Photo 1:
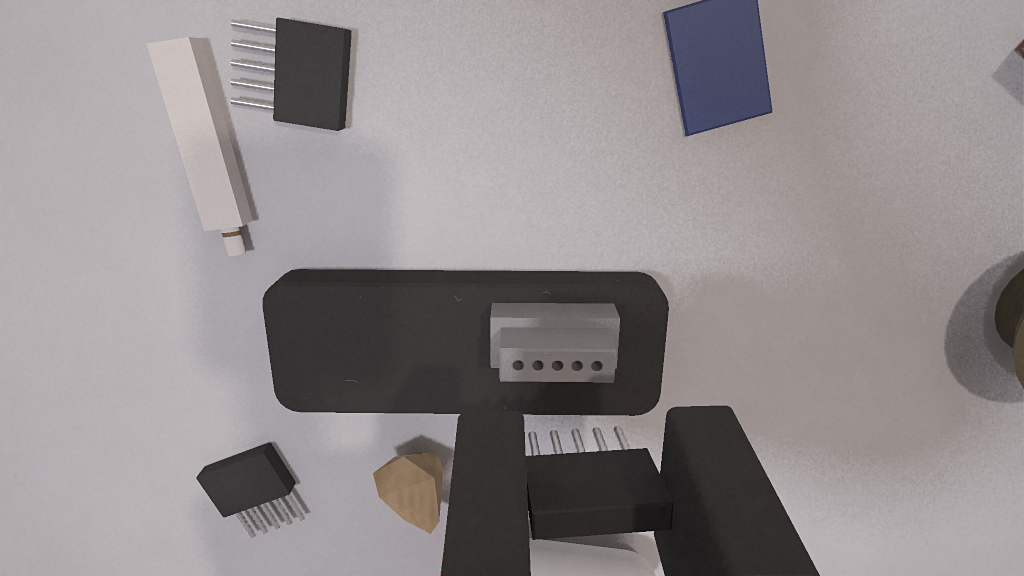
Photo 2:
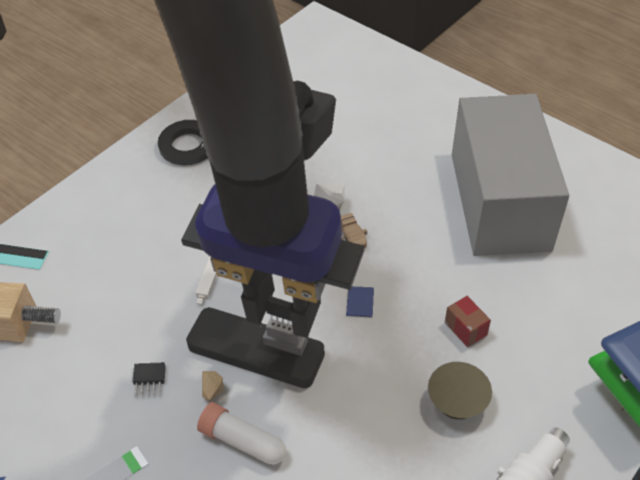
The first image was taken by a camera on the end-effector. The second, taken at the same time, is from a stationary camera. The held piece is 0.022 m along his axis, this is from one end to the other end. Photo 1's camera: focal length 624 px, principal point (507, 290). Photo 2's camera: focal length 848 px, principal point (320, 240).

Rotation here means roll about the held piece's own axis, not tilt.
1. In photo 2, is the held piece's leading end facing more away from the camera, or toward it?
away
